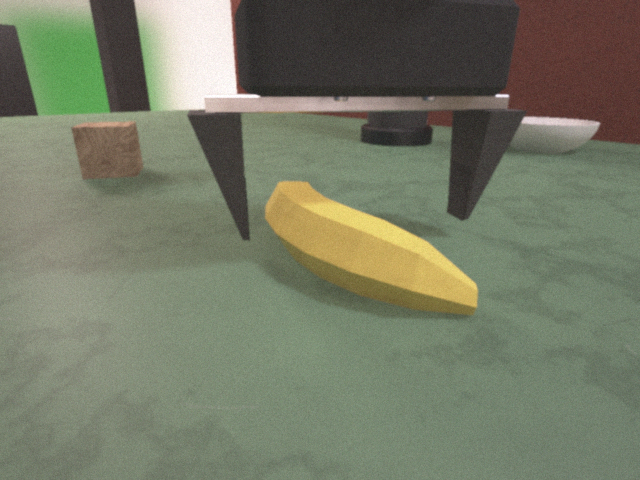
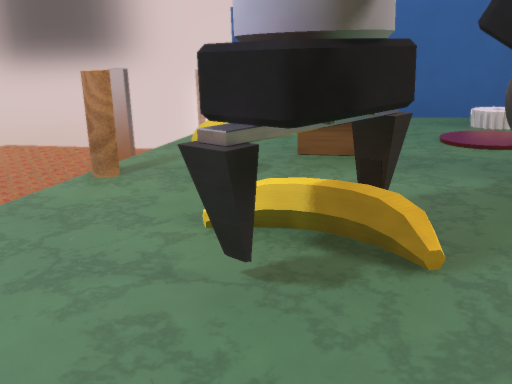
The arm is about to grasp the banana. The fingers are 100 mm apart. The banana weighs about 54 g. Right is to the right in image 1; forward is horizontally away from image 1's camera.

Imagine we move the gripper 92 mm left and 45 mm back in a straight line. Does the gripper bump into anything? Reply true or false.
true
